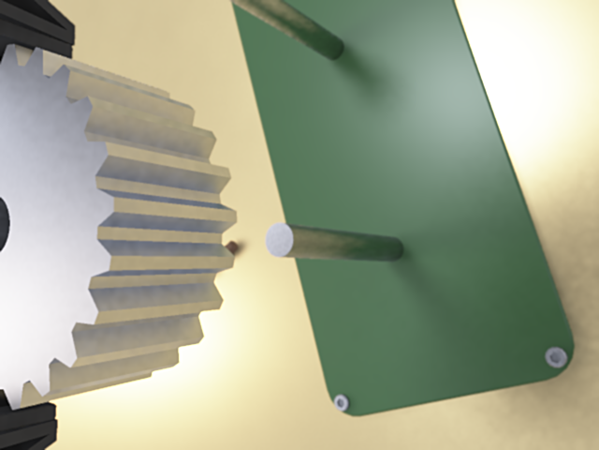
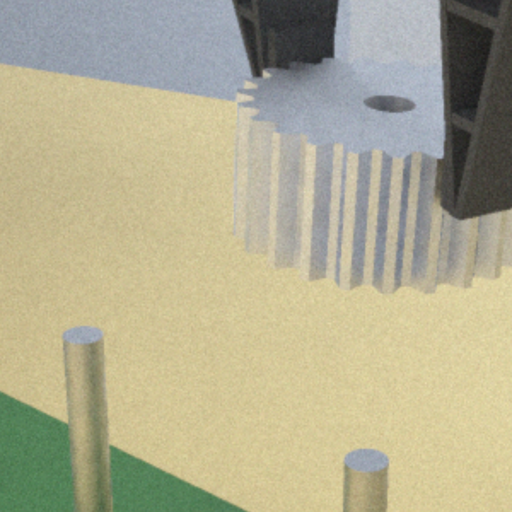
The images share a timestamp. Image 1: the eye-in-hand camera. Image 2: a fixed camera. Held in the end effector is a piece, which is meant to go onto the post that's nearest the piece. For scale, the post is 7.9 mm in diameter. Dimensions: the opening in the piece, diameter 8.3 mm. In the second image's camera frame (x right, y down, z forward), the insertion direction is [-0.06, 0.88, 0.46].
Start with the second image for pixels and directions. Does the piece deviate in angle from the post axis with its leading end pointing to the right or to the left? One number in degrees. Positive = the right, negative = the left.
-2

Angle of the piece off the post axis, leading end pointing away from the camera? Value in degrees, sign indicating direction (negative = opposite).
0
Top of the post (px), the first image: (278, 239)
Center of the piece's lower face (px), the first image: (122, 232)
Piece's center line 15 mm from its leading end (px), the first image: (39, 227)
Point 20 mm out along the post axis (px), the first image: (219, 234)
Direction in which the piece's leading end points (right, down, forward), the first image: [0.53, 0.04, 0.85]
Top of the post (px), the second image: (366, 460)
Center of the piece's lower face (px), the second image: (380, 231)
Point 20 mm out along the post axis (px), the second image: (369, 360)
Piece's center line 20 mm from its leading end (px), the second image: (389, 114)
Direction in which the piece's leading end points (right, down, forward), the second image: [-0.10, 0.88, 0.46]
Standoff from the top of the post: 44 mm
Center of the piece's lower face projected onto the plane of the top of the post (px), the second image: (371, 461)
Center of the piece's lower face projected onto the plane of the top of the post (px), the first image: (280, 243)

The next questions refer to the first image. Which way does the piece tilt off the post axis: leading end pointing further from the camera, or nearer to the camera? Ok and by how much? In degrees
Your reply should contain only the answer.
Further, 2 degrees

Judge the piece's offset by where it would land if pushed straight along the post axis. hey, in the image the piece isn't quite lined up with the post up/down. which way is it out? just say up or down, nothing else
down
